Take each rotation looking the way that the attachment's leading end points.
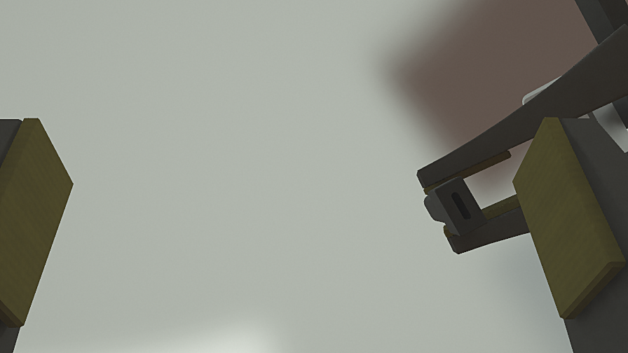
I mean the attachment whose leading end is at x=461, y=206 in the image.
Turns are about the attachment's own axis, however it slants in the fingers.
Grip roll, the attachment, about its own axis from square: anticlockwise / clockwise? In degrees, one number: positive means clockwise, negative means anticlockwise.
4
